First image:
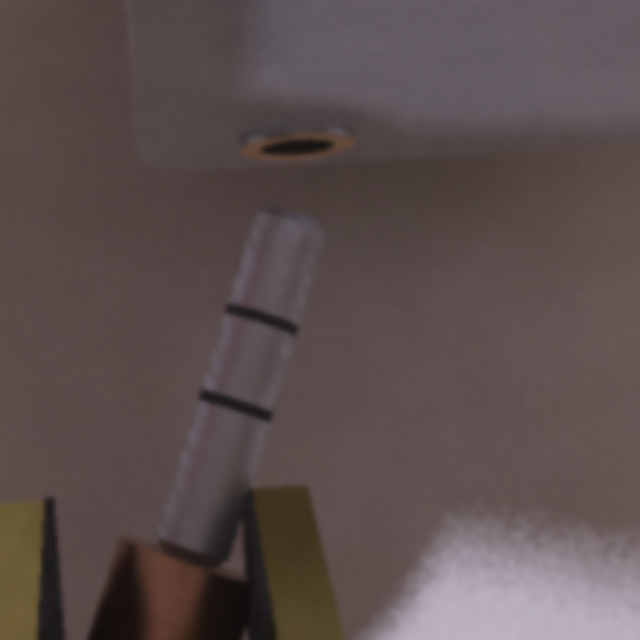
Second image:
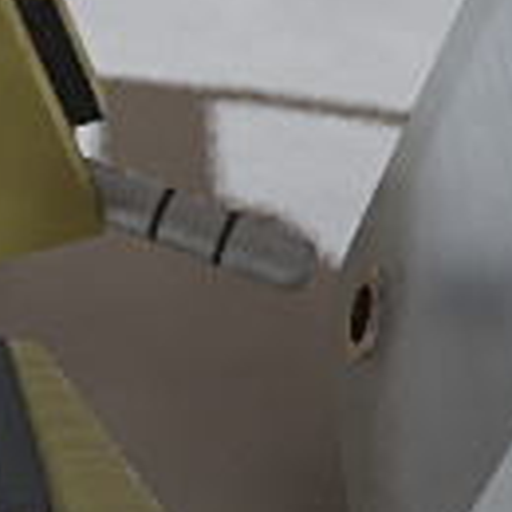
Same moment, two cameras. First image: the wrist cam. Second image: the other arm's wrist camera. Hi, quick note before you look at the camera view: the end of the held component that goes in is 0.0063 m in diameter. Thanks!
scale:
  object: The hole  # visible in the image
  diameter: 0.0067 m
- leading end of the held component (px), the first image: (293, 215)
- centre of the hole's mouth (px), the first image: (297, 147)
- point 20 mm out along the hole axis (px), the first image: (317, 372)
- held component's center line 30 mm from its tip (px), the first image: (189, 559)
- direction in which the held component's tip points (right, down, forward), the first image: [0.31, -0.93, 0.21]
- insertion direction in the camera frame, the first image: [-0.06, -0.96, 0.28]
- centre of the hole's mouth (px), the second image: (361, 314)
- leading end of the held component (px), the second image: (309, 270)
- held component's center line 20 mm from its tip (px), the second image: (137, 205)
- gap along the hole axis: 6.8 mm
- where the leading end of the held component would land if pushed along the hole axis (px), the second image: (372, 280)
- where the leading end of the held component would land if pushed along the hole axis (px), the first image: (286, 138)

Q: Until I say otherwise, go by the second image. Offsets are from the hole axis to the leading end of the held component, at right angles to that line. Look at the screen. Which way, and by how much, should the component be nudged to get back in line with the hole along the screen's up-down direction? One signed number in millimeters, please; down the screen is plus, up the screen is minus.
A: +3.8 mm

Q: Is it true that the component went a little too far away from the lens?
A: No

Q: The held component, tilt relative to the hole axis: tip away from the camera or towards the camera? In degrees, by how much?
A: towards, 18 degrees

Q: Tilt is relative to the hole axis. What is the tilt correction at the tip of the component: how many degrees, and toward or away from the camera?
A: 18° away from the camera

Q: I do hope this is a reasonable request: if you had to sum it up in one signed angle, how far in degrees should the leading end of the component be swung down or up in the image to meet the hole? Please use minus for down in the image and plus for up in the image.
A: +12°

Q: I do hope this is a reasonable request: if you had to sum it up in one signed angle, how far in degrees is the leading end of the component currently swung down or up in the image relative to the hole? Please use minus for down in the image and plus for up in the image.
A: -12°
